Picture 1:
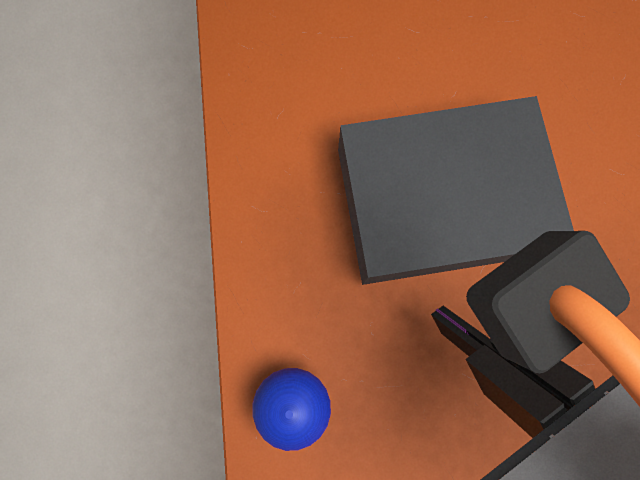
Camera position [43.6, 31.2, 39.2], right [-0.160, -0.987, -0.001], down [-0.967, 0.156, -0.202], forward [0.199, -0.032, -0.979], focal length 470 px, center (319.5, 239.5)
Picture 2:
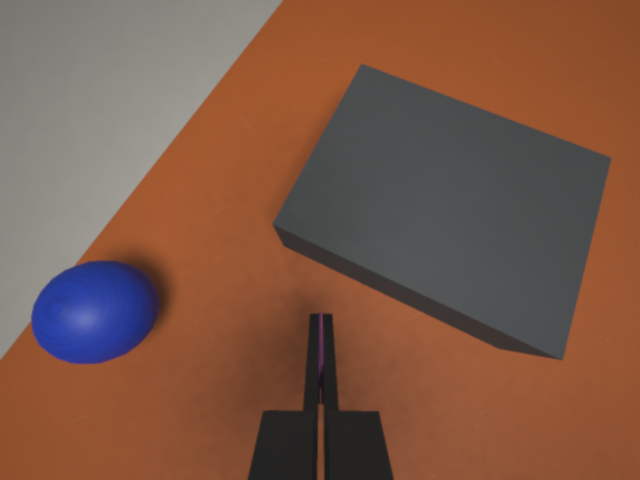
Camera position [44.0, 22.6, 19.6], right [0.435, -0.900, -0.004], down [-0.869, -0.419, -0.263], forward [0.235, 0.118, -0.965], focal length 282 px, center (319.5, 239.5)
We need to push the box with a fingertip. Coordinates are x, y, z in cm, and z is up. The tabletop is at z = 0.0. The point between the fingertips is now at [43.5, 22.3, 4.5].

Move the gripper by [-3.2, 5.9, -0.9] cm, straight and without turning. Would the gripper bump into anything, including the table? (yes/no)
no
